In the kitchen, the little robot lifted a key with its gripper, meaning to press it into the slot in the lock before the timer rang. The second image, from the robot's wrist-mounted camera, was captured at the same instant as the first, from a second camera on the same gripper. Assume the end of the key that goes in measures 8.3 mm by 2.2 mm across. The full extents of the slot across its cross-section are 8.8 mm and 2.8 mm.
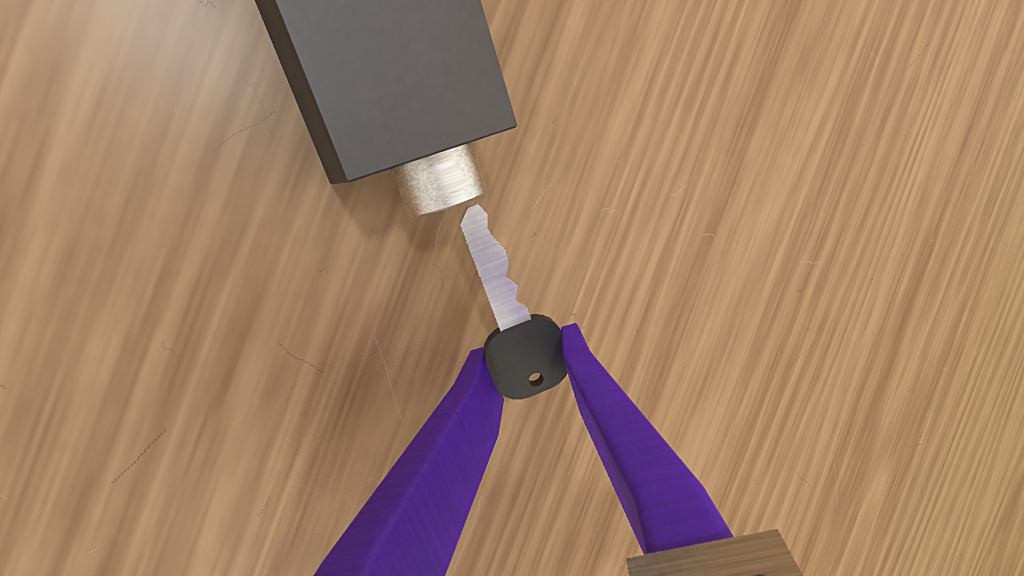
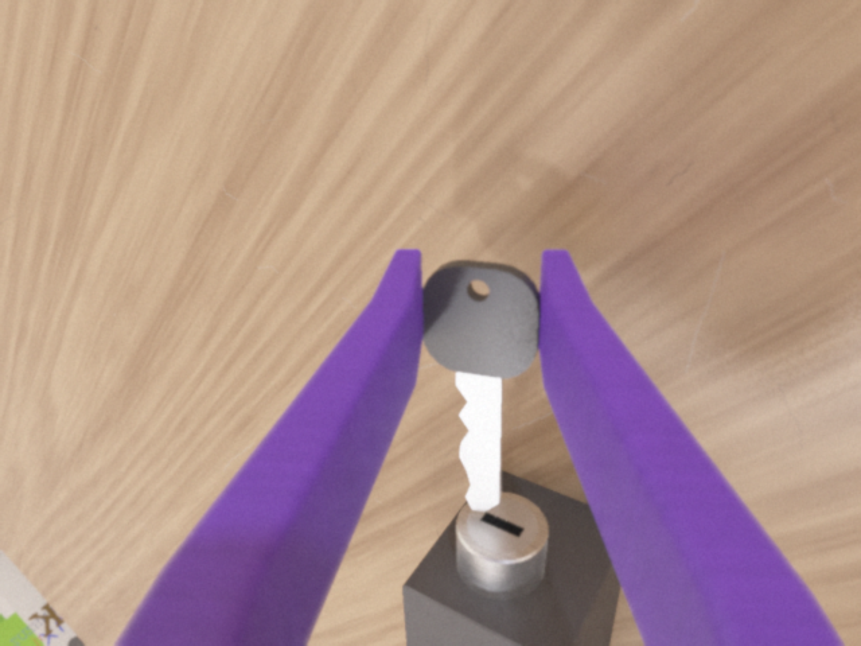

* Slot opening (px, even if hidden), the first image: (448, 203)
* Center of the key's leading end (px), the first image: (472, 205)
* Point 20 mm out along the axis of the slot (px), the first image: (476, 284)
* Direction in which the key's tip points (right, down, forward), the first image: [-0.30, -0.87, -0.38]
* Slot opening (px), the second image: (502, 524)
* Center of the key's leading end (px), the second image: (479, 507)
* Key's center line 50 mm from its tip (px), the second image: (480, 281)
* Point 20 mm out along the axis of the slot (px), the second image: (505, 450)
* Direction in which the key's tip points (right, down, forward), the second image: [0.03, 0.89, 0.45]
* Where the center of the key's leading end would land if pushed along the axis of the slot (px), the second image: (479, 514)
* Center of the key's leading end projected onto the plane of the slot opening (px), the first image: (469, 195)
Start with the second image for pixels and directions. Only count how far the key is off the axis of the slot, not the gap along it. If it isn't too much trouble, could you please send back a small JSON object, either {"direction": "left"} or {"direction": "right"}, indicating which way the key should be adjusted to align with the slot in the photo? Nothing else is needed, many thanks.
{"direction": "right"}
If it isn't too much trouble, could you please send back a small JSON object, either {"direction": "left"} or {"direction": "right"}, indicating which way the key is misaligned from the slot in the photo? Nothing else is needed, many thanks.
{"direction": "left"}
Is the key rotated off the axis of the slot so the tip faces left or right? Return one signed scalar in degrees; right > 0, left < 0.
1
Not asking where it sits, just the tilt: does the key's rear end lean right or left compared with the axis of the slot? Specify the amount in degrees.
Left, 1 deg
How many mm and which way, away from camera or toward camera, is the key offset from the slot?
2 mm away from the camera.
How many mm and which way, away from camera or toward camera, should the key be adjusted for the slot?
2 mm toward the camera.
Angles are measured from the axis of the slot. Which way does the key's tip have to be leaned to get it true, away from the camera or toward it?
Away
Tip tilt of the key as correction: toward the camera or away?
As correction, the tip should be tilted 6° away from the camera.
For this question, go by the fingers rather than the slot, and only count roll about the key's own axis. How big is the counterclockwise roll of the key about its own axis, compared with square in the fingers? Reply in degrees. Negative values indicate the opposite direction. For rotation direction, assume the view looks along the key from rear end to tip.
-15
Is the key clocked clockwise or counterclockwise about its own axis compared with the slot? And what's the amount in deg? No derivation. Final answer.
Counterclockwise, 13 deg
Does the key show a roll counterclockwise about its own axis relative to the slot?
Yes
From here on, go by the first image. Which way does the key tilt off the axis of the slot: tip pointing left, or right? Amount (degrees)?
Left, 2 deg
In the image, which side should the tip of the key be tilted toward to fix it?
Right
